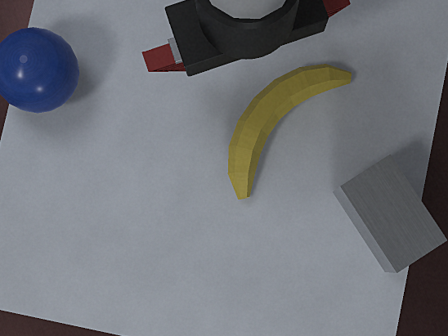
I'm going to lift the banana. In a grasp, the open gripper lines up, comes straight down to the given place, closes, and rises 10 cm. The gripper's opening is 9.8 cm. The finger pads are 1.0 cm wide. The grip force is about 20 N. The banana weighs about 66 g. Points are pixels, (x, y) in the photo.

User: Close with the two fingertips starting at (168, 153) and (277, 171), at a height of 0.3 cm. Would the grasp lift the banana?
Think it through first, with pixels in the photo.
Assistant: Way in: clear.
The fingers overlap it by 2.0 cm from their tips.
Width at the pads: 2.6 cm
Once gripped, the pads press on it about 10° from head-on.
Weight: about 66 g
Center of mass: (274, 115), 5.2 cm horizontally from the middle of where it's gripped
The pads can hold that.
Answer: Yes
